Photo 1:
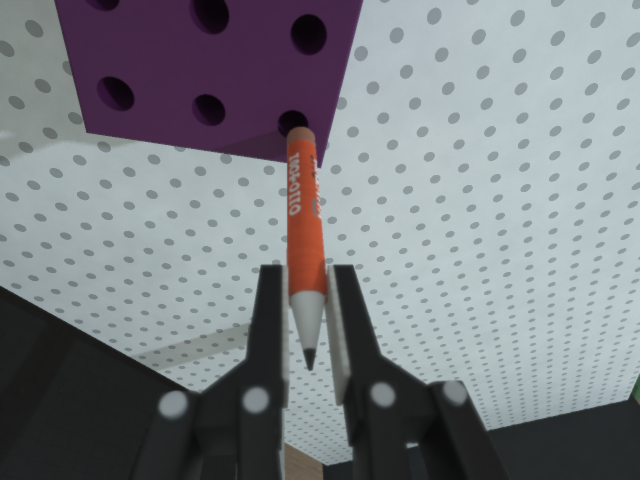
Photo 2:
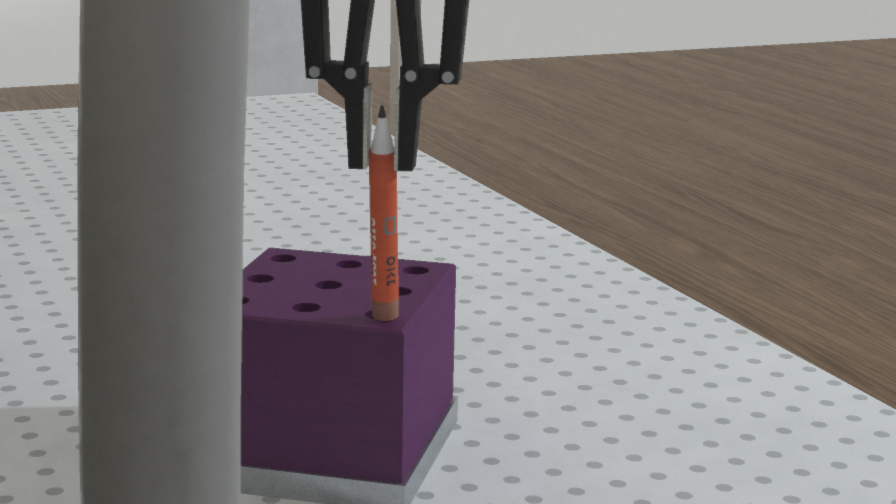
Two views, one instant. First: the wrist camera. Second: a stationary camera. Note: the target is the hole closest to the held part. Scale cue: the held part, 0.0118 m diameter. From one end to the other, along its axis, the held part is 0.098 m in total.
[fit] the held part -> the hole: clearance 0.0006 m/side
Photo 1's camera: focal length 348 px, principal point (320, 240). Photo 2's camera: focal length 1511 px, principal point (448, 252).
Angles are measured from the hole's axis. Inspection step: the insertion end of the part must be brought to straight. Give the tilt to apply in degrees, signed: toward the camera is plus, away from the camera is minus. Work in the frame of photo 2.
8°
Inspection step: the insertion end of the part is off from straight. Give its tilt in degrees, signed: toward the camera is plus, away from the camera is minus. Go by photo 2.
-8°
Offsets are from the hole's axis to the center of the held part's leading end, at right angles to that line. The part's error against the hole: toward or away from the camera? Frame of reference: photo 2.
Toward
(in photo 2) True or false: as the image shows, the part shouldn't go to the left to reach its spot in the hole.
False
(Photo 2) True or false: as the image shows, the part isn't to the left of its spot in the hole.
True
